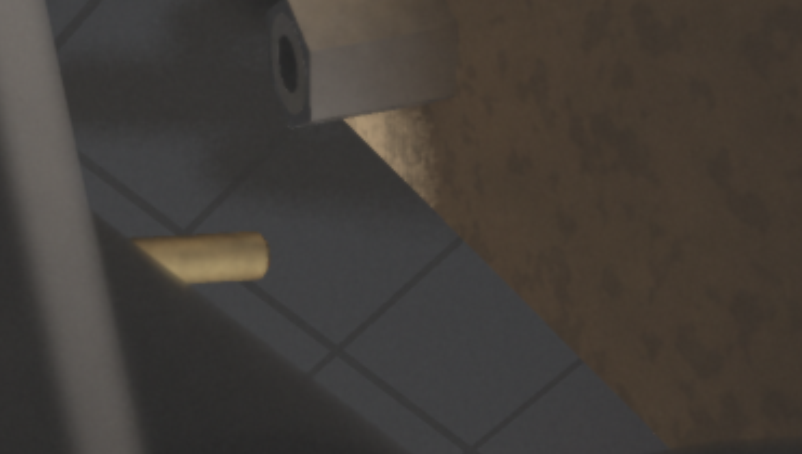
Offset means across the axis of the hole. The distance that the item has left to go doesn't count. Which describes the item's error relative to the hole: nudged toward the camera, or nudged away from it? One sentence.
It's nudged away from the camera.
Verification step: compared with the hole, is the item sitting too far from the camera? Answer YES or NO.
YES
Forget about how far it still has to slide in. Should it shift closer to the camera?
Yes
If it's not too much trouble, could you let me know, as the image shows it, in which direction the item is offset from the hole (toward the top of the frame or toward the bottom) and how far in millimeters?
Toward the bottom of the frame, 14.2 mm
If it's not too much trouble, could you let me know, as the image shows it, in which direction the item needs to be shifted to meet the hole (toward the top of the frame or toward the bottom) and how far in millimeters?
Toward the top of the frame, 14.2 mm
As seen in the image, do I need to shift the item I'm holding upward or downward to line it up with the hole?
upward
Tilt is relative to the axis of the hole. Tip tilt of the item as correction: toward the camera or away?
As correction, the tip should be tilted 11.7° toward the camera.
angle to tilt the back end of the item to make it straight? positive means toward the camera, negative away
-11.7°
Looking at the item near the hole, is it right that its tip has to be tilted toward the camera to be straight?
Yes
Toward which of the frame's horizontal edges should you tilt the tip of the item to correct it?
Toward the top edge
